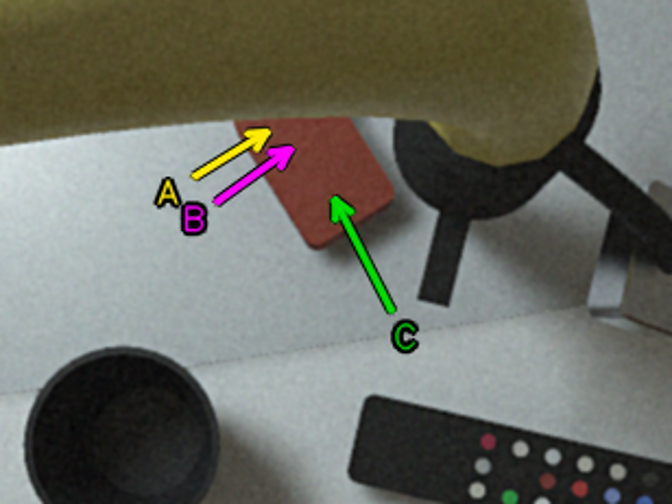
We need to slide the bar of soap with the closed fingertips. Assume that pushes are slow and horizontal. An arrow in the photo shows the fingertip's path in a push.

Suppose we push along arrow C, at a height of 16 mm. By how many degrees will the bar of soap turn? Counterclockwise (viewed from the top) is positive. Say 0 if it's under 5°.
0
